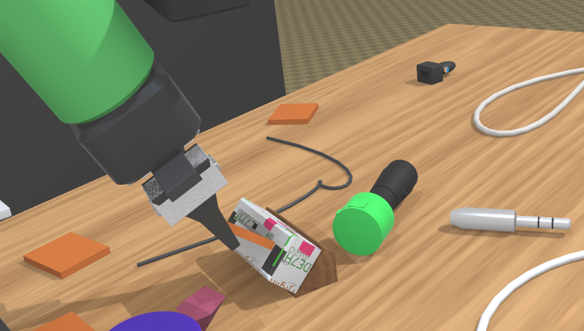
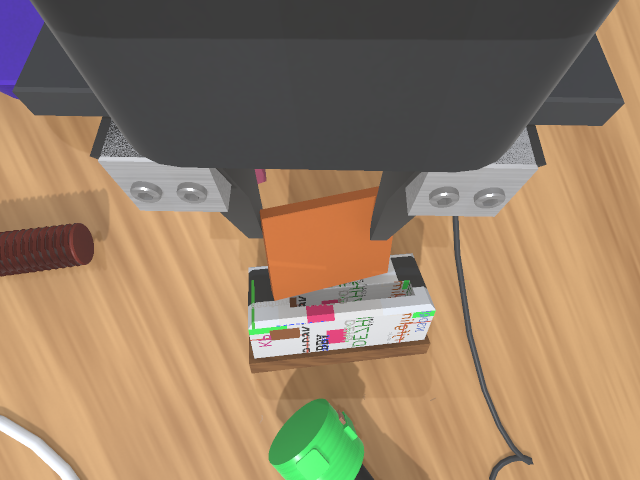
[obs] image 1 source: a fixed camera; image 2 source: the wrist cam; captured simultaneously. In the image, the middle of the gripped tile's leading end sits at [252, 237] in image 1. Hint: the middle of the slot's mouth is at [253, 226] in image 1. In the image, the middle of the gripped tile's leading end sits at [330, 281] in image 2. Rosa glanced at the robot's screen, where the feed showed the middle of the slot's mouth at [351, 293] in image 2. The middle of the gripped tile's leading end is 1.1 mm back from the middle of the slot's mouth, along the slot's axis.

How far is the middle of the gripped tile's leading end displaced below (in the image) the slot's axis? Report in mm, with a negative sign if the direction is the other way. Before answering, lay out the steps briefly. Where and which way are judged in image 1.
Leading end at [252, 237], slot at [253, 226]
Gap along the axis ≈ 1.1 mm
Pushed straight in, it lands at [254, 238]
Its miss has a component of 10.6 px down in the image
Scale that way ≈ 1.84 px/mm
Offset = 10.6 / 1.84 = 5.8 mm
Final answer: 5.8

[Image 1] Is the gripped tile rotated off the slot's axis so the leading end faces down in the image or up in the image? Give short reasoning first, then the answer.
Leading end at [252, 237]
10 mm back along its center line: [238, 231]
If it were straight, that would be at [238, 230]
The difference has a component of 1.1 px down in the image
At about 1.88 px/mm, that's 1.1 / 1.88 = 0.6 mm
Its back end leans asin(0.6 / 10) = 3° that way, so its leading end points up in the image
Final answer: up

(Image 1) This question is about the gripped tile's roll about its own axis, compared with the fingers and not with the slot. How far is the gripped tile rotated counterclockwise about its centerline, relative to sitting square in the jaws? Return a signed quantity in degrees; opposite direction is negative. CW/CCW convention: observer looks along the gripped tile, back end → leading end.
18

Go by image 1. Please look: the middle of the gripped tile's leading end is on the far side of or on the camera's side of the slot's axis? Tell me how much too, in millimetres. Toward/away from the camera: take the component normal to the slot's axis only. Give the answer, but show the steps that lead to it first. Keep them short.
Image 1: leading end at [252, 237], slot at [253, 226]
Image 2: leading end at [330, 281], slot at [351, 293]
Let g be the gap along the axis, d the offset away from image 1's camera, and s the offset downward in image 1
s ≈ 5.8 mm
In image 1 it looks -2.5 mm out along the axis: 0.83 g + 0.56 d = -2.5
In image 2 it looks -7.9 mm across the axis (right is positive): 0.92 d - 0.39 s = -7.9
Solving: g = 1.1 mm, d = -6.1 mm
Final answer: 6.1 mm to the camera's side

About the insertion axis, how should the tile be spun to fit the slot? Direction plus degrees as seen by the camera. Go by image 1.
CW 10°

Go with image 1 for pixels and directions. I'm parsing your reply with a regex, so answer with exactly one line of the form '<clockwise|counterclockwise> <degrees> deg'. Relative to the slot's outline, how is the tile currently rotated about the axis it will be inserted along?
counterclockwise 10 deg
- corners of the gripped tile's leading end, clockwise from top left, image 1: [234, 225], [275, 242], [272, 250], [231, 233]
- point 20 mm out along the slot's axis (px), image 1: [225, 211]
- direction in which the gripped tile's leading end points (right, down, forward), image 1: [0.72, 0.37, 0.58]
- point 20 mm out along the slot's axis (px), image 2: [356, 254]
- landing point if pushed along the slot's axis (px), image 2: [330, 283]

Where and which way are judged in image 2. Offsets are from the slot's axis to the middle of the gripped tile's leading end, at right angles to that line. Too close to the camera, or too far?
Too far.

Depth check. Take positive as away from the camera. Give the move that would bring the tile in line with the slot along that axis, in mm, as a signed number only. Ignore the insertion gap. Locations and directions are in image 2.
-3.3
